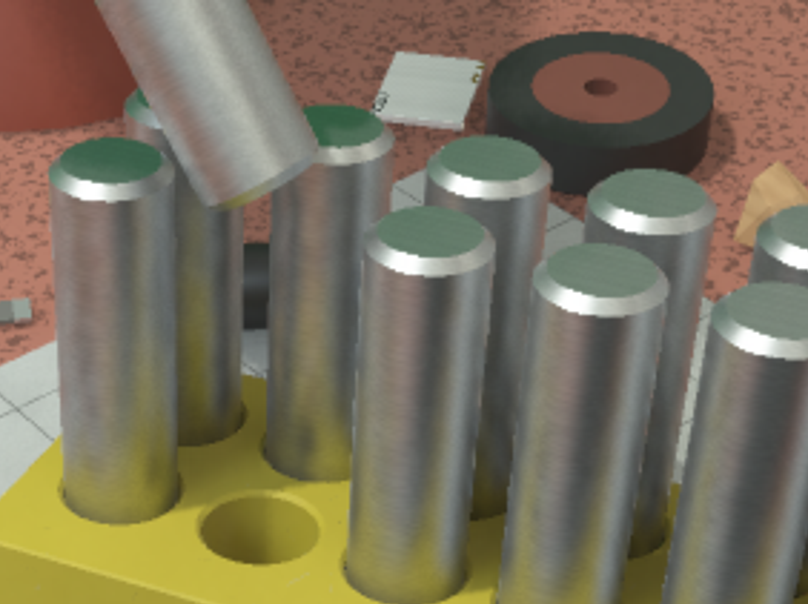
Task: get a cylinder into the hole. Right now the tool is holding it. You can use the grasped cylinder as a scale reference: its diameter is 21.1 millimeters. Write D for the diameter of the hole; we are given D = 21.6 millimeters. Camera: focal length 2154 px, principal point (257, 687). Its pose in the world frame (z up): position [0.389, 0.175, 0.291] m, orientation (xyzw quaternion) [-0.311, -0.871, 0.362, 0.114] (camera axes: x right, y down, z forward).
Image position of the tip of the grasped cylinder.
(266, 186)
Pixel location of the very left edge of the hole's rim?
(200, 525)
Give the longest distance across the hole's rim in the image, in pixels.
119 px
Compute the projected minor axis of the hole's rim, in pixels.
69 px
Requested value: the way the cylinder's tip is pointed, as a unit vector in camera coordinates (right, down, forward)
[0.47, 0.83, 0.31]
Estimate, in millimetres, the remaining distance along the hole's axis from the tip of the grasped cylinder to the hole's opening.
67.5 mm
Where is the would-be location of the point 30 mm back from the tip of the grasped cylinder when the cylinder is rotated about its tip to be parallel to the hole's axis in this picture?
(270, 6)
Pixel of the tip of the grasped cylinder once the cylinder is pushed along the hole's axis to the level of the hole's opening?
(259, 526)
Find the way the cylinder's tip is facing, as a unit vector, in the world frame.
[-0.11, 0.57, -0.81]
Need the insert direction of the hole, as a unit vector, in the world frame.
[0.09, 0.05, -0.99]
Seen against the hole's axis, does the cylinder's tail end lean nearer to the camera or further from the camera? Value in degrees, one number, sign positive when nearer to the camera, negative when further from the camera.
-20
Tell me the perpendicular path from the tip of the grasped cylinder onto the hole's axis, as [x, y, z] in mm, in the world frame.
[-0.1, 0.0, 0.0]
